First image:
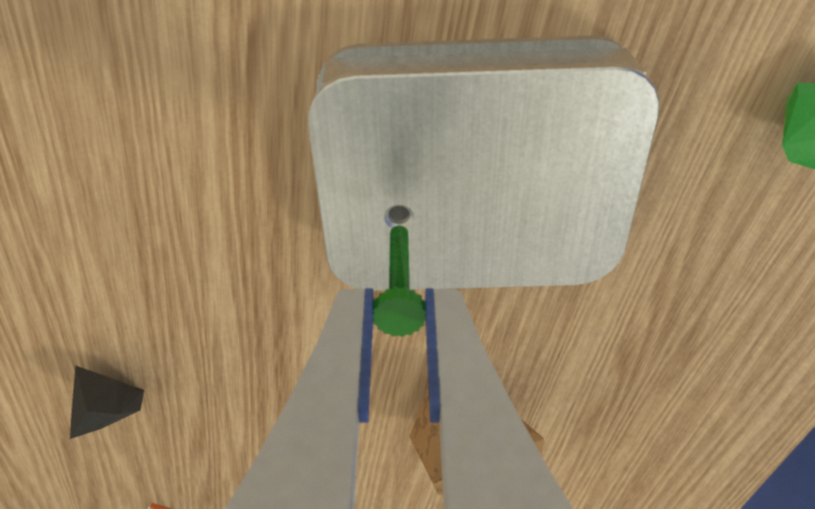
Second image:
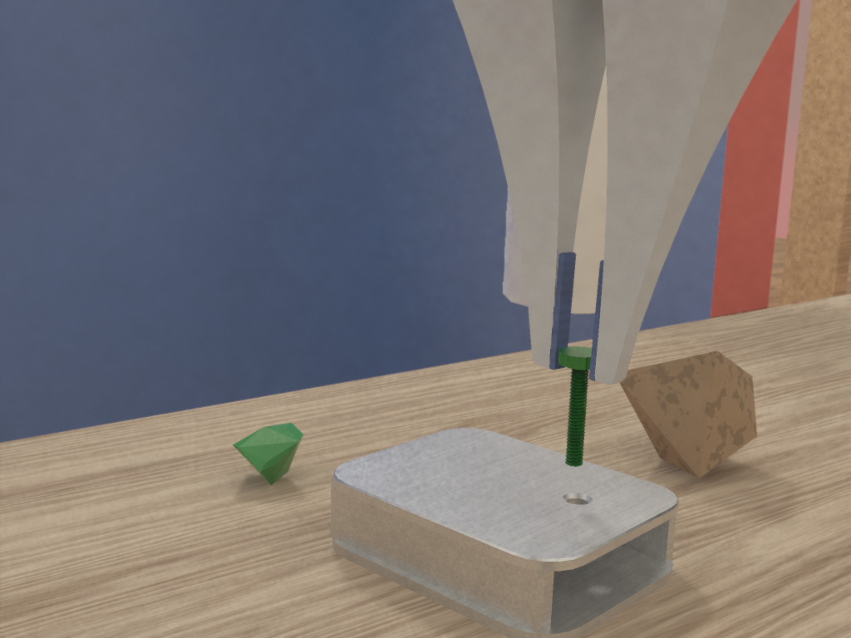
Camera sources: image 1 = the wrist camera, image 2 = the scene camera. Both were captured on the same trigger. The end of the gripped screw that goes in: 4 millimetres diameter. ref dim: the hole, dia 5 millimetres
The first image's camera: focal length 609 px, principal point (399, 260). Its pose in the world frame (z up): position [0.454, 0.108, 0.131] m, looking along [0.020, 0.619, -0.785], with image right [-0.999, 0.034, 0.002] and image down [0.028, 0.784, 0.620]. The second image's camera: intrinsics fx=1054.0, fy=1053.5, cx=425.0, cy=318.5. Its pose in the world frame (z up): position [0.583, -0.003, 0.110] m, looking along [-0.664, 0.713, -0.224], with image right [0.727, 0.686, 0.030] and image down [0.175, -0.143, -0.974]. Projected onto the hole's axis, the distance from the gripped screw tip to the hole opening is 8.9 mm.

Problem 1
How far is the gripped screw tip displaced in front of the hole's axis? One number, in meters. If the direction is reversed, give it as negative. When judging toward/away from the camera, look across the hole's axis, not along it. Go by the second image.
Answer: 0.0019
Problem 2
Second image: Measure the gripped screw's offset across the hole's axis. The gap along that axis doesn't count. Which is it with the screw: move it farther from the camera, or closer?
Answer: Move it farther from the camera, 1.9 mm.
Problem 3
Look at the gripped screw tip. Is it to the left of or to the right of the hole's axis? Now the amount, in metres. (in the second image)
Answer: left, 0.0014 m
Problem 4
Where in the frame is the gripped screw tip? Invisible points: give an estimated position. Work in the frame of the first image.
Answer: (399, 232)
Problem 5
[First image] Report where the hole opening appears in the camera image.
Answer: (399, 217)
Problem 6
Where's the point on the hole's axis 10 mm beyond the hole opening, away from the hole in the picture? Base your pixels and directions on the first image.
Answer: (399, 244)
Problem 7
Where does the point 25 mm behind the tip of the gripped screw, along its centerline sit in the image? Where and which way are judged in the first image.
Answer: (399, 314)
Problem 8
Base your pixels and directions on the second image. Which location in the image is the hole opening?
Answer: (577, 498)
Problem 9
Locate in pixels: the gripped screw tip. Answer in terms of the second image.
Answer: (573, 463)
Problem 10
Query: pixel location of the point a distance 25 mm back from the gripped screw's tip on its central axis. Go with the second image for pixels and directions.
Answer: (581, 354)
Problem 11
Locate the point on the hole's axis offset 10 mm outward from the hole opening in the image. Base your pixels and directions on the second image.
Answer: (580, 456)
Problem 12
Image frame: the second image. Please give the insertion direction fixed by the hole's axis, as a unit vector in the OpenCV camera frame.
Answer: [-0.03, 0.97, 0.22]
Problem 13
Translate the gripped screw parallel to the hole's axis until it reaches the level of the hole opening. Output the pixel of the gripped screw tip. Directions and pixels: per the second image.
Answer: (571, 501)
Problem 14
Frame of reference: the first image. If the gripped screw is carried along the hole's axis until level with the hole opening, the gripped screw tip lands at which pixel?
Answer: (399, 208)
